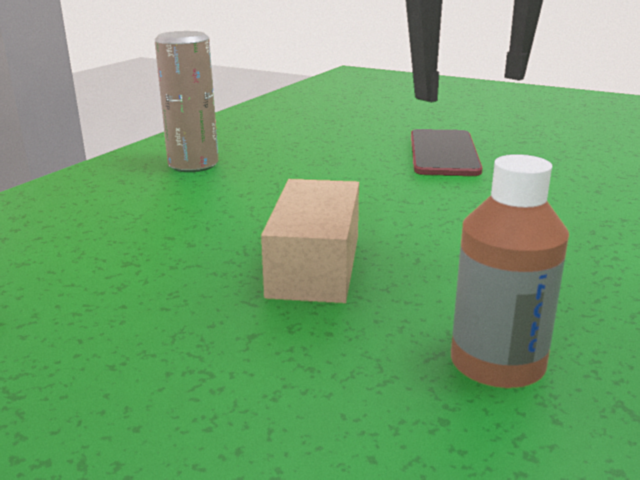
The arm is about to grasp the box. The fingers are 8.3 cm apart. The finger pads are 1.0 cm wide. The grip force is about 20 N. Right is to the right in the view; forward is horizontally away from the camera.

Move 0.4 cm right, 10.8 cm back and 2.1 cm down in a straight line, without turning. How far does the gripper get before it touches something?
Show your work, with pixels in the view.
Path of the gripper's tip: [472, 89] to [520, 177]
Height above the table: 13.4 cm to 11.3 cm
Nothing is in the way.
Answer: All the way
